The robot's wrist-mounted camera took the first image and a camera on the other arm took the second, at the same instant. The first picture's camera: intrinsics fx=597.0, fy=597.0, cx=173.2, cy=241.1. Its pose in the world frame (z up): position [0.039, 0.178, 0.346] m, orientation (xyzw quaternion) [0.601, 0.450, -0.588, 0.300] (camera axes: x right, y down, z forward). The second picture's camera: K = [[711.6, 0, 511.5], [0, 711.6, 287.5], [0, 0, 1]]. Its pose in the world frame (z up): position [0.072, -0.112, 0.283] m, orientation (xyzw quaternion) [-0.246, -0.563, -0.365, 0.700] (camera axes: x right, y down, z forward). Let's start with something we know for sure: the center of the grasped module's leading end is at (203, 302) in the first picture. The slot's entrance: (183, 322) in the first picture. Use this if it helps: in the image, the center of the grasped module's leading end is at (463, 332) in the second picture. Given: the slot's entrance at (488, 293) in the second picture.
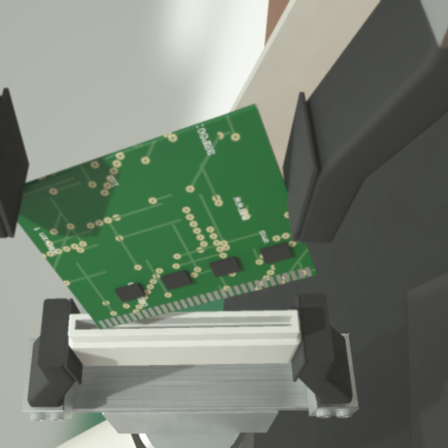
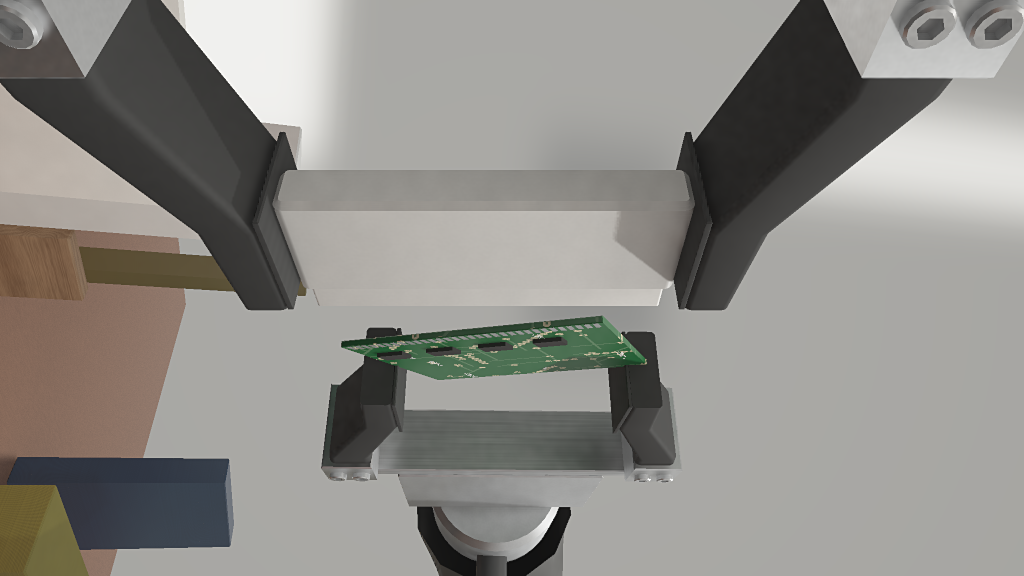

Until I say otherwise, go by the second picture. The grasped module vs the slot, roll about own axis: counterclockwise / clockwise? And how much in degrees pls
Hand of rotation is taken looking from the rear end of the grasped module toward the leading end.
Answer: 3° counterclockwise

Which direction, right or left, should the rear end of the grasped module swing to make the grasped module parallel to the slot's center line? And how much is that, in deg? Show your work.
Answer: Leading end at (463, 332)
50 mm back along its center line: (531, 367)
If it were straight, that would be at (472, 430)
The difference has a component of 64.0 px right
At about 3.44 px/mm, that's 64.0 / 3.44 = 18.6 mm
Its rear end leans asin(18.6 / 50) = 22° that way, so its leading end points left
Answer: 22° left

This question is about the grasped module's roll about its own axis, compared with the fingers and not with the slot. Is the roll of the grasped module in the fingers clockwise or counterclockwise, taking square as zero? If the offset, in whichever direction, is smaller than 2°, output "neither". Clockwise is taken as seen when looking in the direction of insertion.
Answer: neither

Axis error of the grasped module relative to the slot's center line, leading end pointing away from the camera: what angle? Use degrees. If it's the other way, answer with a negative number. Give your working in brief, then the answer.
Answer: Leading end at (463, 332)
50 mm back along its center line: (531, 367)
If it were straight, that would be at (472, 430)
The difference has a component of 47.4 px away from the camera
At about 3.05 px/mm, that's 47.4 / 3.05 = 15.5 mm
Its rear end leans asin(15.5 / 50) = 18° that way, so its leading end points toward the camera
Answer: -18

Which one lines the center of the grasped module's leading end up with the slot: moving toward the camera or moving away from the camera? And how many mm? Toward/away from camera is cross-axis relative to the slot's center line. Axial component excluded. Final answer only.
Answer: 1.3 mm toward

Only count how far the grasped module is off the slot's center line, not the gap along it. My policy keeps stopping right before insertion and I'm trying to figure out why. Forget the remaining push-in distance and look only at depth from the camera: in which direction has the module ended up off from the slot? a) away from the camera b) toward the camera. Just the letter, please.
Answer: a

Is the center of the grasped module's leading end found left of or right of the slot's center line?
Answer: Left

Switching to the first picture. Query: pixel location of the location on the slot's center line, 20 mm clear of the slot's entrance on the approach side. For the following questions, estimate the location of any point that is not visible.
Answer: (180, 299)

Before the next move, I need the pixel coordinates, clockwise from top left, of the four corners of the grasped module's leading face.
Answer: (105, 325), (312, 272), (313, 276), (104, 329)

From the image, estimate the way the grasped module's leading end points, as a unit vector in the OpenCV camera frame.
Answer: [0.38, 0.69, 0.62]

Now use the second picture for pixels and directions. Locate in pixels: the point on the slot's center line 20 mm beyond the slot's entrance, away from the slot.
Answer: (490, 344)

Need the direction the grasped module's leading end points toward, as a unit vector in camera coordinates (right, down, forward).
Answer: [-0.34, -0.26, -0.90]

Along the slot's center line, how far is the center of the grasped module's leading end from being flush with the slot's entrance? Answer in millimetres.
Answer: 15.8 mm

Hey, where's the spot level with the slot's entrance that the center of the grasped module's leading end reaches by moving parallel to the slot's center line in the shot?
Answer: (459, 290)

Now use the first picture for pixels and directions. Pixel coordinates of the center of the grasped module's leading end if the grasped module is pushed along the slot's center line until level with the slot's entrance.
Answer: (203, 320)
